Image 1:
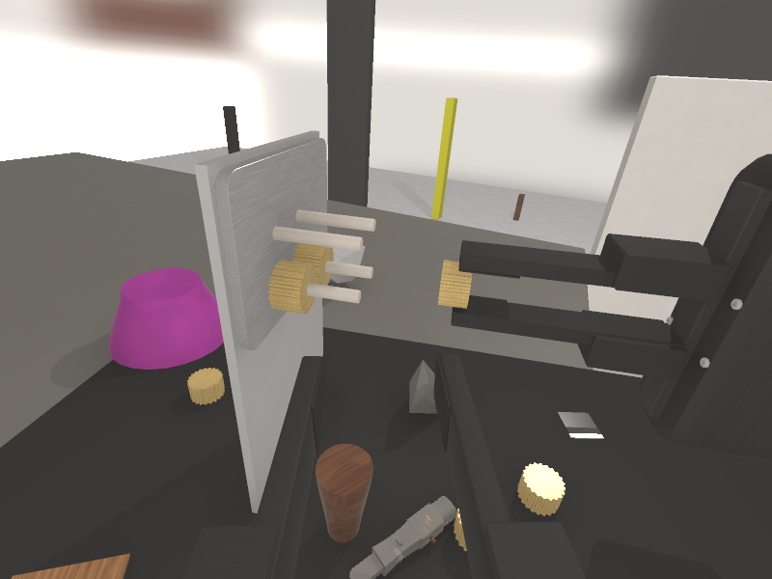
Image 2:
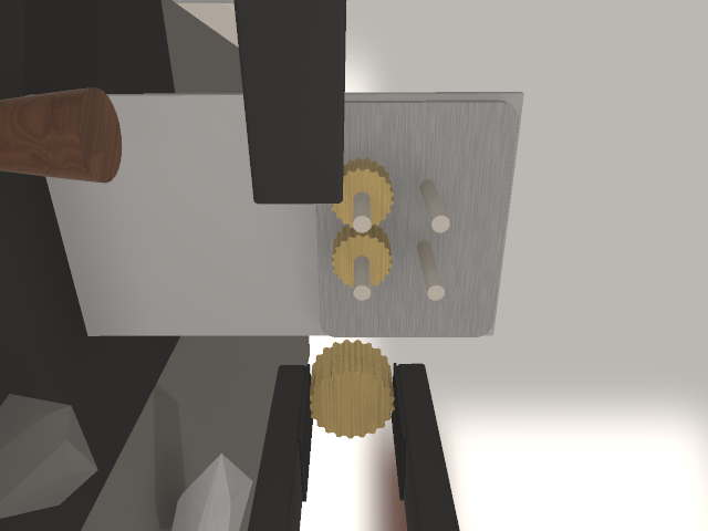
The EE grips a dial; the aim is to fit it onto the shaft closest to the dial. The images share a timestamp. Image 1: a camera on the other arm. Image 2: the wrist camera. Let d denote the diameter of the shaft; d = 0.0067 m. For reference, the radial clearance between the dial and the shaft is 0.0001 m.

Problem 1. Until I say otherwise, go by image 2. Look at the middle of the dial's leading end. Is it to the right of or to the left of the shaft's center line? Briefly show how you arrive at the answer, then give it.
Leading end at [351, 372], shaft at [362, 293]
Gap along the axis ≈ 39.2 mm
Pushed straight on, it lands at [352, 311]
Its miss has a component of 9.3 px to the left
Scale that way ≈ 2.56 px/mm
Offset = 9.3 / 2.56 = 3.6 mm
Final answer: Left
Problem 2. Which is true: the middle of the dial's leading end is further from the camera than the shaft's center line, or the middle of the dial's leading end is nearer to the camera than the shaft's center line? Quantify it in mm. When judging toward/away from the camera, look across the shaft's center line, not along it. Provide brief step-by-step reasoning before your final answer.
Image 2: leading end at [351, 372], shaft at [362, 293]
Image 1: leading end at [440, 282], shaft at [371, 273]
Let g be the gap along the axis, d the offset away from image 2's camera, and s the offset to the right in image 2
s ≈ -3.6 mm
In image 2 it looks 26.1 mm out along the axis: 0.49 g + 0.87 d + 0.02 s = 26.1
In image 1 it looks 40.2 mm out along the axis: 0.98 g + 0.16 d - 0.08 s = 40.2
Solving: g = 39.4 mm, d = 7.9 mm
Final answer: Further, 7.9 mm
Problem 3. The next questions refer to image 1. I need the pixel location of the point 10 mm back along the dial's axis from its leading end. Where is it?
[458, 284]
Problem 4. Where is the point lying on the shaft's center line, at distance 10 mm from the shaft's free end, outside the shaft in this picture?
[389, 275]
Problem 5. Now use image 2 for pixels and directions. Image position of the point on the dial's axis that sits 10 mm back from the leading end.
[351, 392]
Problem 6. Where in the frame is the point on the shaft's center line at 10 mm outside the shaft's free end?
[362, 306]
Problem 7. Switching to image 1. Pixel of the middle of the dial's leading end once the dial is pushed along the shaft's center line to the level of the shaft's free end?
[374, 272]
